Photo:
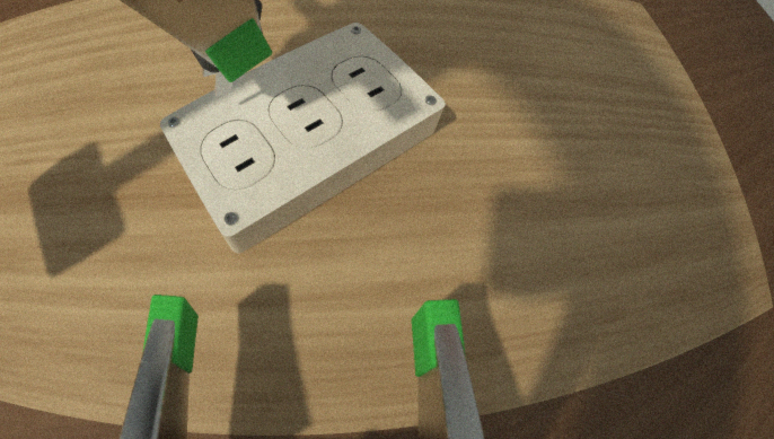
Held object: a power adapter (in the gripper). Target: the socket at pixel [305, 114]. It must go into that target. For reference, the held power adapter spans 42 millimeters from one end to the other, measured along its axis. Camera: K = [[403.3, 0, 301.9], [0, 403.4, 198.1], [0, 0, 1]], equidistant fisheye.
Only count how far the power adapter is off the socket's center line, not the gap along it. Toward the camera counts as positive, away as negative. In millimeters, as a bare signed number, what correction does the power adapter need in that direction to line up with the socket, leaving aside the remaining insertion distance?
15.1

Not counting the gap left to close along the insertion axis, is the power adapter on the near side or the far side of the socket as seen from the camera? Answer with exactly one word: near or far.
far

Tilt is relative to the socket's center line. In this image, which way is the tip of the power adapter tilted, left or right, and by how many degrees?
Left, 14 degrees

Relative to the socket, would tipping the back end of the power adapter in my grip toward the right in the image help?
No

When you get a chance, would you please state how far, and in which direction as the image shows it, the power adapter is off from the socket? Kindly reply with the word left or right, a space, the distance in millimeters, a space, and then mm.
left 31.7 mm

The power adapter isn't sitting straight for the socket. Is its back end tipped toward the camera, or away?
Away
